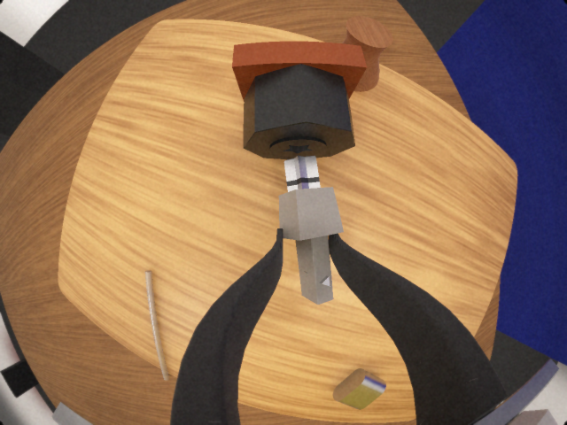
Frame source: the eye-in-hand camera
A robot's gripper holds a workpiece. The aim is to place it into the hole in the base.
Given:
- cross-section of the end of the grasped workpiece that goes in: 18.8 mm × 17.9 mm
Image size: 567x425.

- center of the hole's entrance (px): (298, 149)
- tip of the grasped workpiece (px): (300, 159)
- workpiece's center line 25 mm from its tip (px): (306, 200)
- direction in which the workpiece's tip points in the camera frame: [-0.12, -0.99, 0.01]
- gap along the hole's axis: 6.7 mm
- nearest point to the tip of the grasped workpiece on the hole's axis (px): (298, 159)
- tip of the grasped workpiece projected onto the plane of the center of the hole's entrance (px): (299, 148)
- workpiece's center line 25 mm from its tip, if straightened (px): (302, 201)
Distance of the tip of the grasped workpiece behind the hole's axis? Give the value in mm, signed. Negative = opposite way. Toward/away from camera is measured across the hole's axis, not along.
-1.5
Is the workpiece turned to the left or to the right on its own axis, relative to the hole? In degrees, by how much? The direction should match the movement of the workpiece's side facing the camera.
22.4° right
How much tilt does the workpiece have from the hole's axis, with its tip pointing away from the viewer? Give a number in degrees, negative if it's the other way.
-0.7
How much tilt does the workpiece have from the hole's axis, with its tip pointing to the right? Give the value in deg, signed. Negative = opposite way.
-4.9
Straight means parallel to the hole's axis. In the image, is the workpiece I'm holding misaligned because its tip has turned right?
No
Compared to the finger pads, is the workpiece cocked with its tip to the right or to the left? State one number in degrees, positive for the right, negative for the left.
-7.2
